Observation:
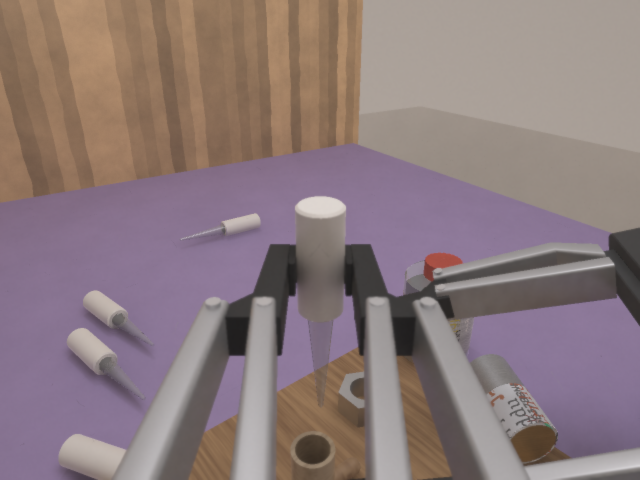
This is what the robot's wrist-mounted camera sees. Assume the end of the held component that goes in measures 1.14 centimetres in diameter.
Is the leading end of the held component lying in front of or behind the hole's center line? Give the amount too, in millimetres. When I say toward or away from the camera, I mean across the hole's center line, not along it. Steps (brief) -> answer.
Tip at (320, 405), hole at (312, 448)
Gap along the axis ≈ 5.1 mm
Pushed straight in, it lands at (320, 413)
Its miss has a component of 35.2 px away from the viewer
Scale that way ≈ 1.8 px/mm
Offset = 35.2 / 1.8 = 19.6 mm
So: 19.6 mm behind

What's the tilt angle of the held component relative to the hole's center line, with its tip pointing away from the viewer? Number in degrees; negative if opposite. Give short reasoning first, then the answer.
Tip at (320, 405)
50 mm back along its center line: (320, 316)
If it were straight, that would be at (320, 314)
The difference has a component of 2.0 px toward the viewer
At about 1.41 px/mm, that's 2.0 / 1.41 = 1.4 mm
Its back end leans asin(1.4 / 50) = 2° that way, so its tip points away from the viewer
So: +2

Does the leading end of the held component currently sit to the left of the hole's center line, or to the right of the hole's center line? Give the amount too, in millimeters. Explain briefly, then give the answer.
Tip at (320, 405), hole at (312, 448)
Gap along the axis ≈ 5.1 mm
Pushed straight in, it lands at (320, 413)
Its miss has a component of 8.0 px to the right
Scale that way ≈ 2.26 px/mm
Offset = 8.0 / 2.26 = 3.5 mm
So: 3.5 mm right

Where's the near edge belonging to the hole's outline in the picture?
(312, 464)

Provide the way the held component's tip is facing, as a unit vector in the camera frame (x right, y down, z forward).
[0.00, 0.89, 0.46]

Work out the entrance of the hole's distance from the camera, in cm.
21.9 cm
